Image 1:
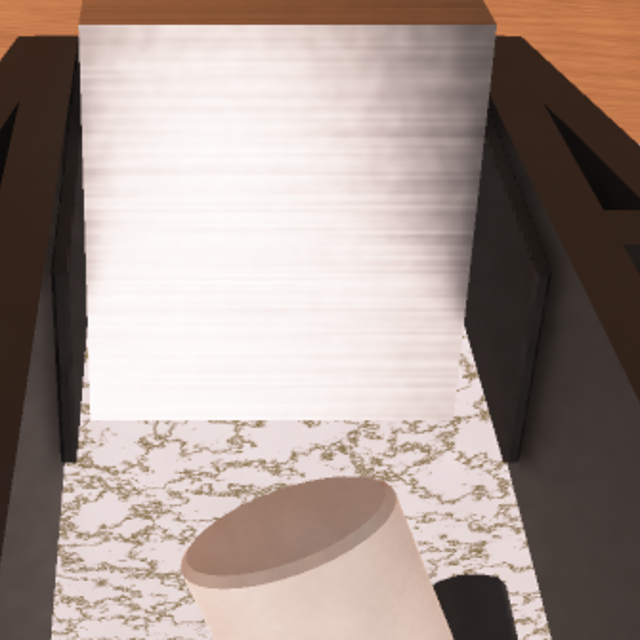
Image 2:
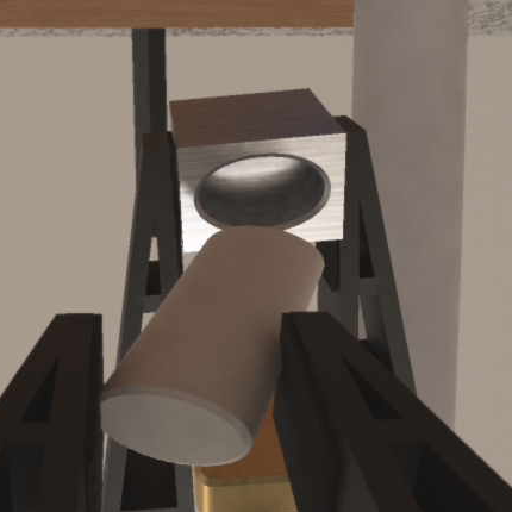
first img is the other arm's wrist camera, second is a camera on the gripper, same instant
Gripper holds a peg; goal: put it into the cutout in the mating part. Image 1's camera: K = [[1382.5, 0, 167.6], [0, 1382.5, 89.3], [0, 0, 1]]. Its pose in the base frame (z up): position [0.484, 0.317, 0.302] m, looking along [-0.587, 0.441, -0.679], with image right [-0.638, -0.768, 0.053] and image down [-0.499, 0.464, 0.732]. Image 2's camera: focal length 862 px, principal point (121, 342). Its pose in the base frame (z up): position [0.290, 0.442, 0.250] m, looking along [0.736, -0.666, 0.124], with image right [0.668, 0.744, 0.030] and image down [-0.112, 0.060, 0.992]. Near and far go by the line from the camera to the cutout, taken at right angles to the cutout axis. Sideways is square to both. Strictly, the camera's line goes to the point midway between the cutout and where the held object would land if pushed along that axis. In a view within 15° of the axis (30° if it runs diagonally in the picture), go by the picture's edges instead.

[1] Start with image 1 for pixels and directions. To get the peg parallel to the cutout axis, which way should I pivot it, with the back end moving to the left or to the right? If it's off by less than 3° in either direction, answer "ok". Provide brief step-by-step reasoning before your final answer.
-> Tip at (284, 524)
10 mm back along its center line: (324, 615)
If it were straight, that would be at (280, 620)
The difference has a component of 44.1 px to the right
At about 12.48 px/mm, that's 44.1 / 12.48 = 3.5 mm
Its back end leans asin(3.5 / 10) = 20° that way, so its tip points to the left
=> Left
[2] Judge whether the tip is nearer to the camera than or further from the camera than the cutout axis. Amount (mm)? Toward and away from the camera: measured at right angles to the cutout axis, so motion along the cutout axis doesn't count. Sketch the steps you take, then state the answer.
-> Image 1: tip at (284, 524), cutout at (264, 347)
Image 2: tip at (263, 255), cutout at (262, 194)
Let g be the gap along the axis, d the offset away from image 1's camera, and s the offset to the right in image 1
s ≈ 2.1 mm
In image 1 it looks 13.5 mm out along the axis: 0.81 g - 0.58 d + 0.01 s = 13.5
In image 2 it looks 8.2 mm out along the axis: 0.36 g - 0.9 d - 0.24 s = 8.2
Solving: g = 13.6 mm, d = -4.2 mm
=> Nearer, 4.2 mm
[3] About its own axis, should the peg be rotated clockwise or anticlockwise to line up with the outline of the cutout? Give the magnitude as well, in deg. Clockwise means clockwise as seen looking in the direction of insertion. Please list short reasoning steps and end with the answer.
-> Across its tip, its midline runs from (187, 559) to (383, 490)
Matched to the cutout, that would run from (187, 553) to (384, 496)
So it's rolled about 5° clockwise
=> Anticlockwise, 5°
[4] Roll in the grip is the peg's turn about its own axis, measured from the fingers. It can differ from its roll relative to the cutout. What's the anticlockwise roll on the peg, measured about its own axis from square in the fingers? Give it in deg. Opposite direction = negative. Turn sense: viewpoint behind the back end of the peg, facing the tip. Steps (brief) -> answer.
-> Across its tip, its midline runs from (187, 559) to (383, 490)
Square in the fingers, that would run from (187, 559) to (382, 489)
So it's rolled about 0°
=> 0
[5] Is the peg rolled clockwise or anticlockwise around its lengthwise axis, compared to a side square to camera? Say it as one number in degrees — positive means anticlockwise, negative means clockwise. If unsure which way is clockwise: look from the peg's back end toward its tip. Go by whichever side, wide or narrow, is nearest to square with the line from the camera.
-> 8
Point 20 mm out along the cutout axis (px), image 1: (257, 547)
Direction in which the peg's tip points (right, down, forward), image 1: [-0.35, -0.85, -0.39]
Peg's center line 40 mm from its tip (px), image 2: (181, 404)
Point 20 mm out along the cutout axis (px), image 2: (282, 243)
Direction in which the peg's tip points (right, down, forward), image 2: [0.36, -0.49, 0.80]
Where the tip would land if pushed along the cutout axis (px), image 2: (251, 221)
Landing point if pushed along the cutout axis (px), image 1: (291, 383)
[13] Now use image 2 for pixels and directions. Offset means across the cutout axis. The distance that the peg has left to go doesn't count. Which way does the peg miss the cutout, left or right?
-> left
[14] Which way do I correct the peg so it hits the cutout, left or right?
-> right
